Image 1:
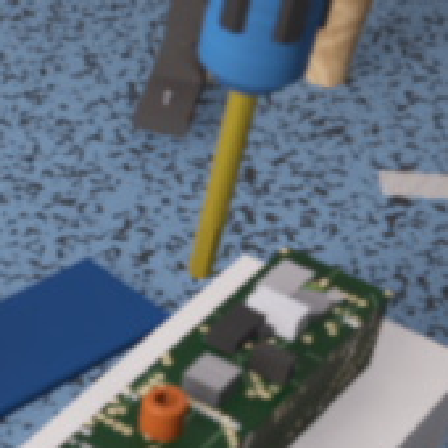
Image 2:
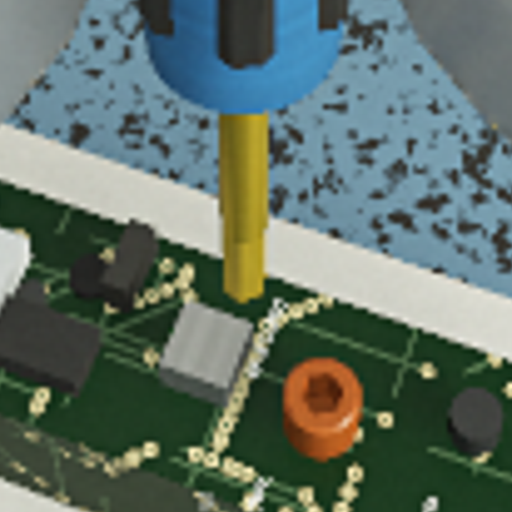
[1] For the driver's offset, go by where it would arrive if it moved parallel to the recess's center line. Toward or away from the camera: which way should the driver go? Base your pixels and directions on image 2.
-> Toward the camera

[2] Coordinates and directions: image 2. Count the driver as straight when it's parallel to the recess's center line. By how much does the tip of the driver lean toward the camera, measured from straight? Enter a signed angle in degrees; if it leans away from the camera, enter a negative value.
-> 3.3°

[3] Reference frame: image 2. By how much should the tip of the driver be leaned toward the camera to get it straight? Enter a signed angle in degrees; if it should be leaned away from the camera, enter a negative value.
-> -3.3°

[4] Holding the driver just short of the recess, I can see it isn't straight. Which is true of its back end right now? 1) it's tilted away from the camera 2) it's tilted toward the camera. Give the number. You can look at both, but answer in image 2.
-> 1

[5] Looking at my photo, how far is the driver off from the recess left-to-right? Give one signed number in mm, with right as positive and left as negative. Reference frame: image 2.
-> -7.5 mm

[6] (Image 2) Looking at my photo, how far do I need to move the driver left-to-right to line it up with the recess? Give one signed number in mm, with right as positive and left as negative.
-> +7.5 mm

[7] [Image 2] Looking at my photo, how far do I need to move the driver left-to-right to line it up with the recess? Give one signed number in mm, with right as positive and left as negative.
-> +7.5 mm

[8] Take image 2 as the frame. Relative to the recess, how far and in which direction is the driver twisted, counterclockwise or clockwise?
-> It's twisted 15.5° counterclockwise.

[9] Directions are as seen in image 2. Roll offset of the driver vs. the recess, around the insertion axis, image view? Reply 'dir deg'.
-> ccw 15.5
